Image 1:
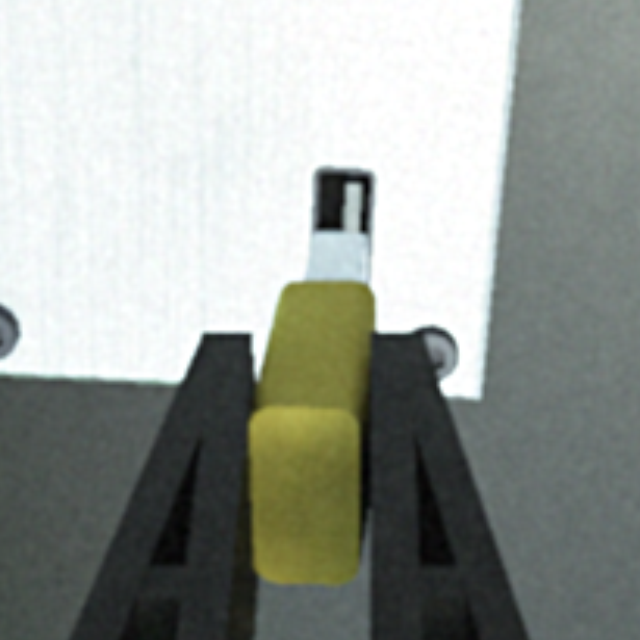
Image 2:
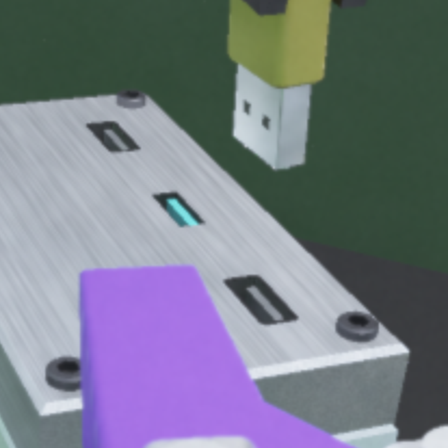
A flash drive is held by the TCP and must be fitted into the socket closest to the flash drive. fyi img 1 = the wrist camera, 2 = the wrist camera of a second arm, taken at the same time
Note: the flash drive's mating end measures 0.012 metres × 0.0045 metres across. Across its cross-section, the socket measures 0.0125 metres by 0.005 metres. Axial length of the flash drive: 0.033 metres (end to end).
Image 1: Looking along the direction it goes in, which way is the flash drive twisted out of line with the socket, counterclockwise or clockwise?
It's twisted 3° counterclockwise out of line.
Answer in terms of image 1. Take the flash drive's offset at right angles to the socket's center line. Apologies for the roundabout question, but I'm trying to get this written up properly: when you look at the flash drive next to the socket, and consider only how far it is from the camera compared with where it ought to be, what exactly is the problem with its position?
It's too close to the camera
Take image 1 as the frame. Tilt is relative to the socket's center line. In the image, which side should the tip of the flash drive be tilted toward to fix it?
Left
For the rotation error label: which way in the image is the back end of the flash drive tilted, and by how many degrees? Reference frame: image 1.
Left, 3°
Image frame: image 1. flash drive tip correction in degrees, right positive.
-3
